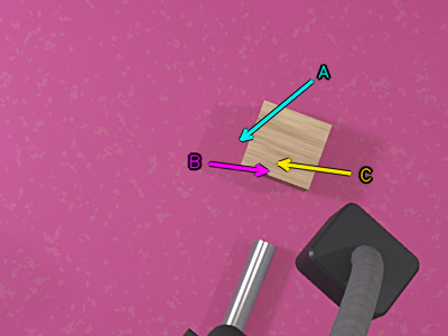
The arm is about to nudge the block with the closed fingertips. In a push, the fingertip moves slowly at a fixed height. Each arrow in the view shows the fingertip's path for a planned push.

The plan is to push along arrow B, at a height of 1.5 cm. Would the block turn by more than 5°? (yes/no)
yes
